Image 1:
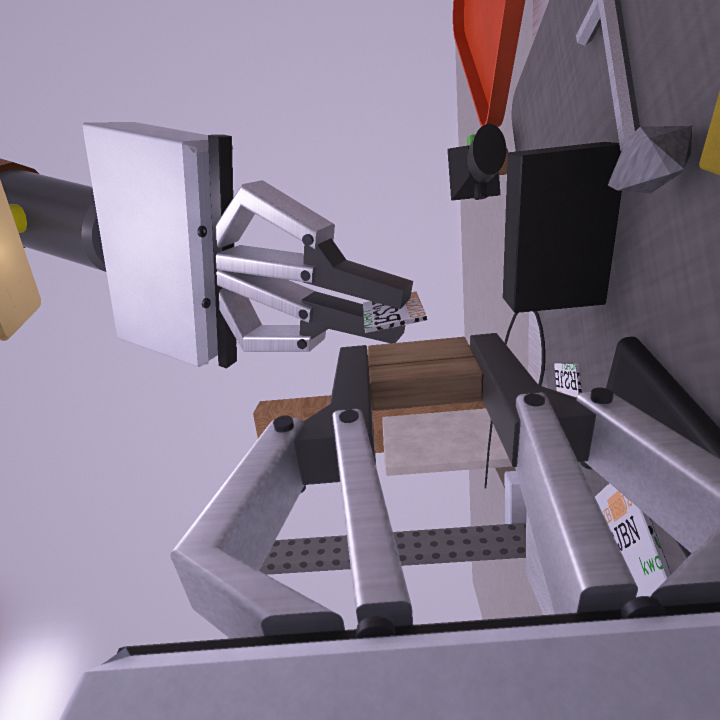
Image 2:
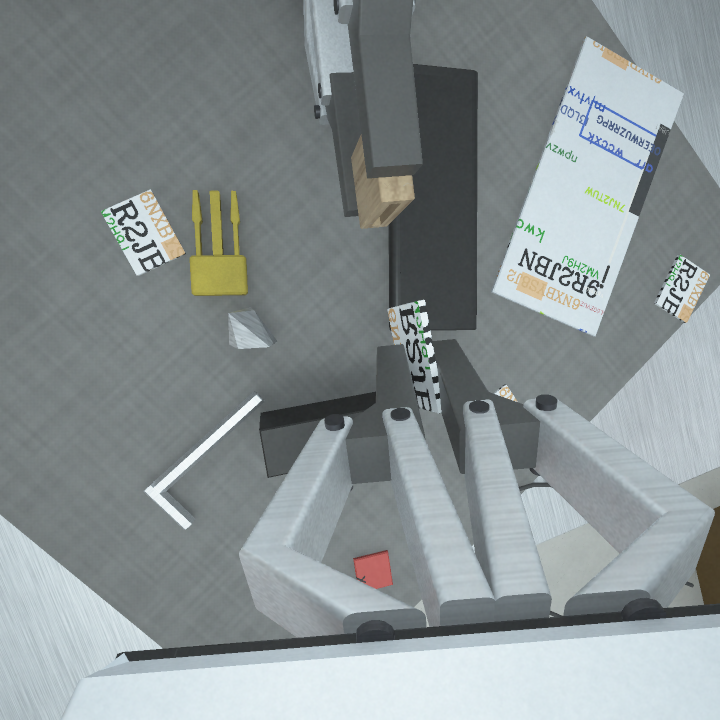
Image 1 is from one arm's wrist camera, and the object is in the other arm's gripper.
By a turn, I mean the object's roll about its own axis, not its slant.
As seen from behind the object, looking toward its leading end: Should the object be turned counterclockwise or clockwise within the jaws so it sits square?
Counterclockwise
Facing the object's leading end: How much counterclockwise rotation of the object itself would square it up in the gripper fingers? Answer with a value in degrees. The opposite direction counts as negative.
-19
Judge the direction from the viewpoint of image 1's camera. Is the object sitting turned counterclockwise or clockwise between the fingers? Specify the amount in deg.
19° counterclockwise
